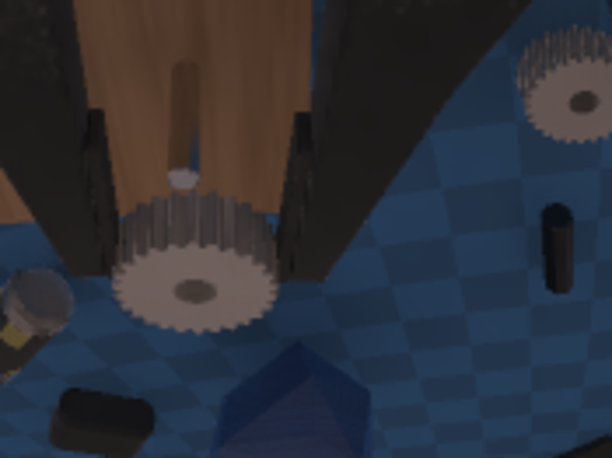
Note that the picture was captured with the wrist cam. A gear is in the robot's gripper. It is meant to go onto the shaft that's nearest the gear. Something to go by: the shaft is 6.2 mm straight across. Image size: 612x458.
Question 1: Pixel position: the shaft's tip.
(183, 180)
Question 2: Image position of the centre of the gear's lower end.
(196, 240)
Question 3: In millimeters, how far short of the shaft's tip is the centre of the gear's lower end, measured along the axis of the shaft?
18.4 mm
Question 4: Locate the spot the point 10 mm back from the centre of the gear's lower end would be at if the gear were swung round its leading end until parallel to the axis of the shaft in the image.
(195, 288)
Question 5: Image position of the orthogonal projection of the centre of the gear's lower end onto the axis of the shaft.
(181, 258)
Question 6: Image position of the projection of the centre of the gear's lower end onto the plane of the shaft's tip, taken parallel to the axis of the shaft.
(197, 161)
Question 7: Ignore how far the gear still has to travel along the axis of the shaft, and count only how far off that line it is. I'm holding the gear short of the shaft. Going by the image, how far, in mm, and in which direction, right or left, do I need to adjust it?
2.5 mm, left
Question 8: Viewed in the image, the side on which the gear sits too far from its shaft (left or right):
Right
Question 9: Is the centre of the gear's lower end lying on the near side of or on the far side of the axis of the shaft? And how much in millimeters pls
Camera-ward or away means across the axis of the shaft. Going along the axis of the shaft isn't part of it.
Near side, 5.5 mm
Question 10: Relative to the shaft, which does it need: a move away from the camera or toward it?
away
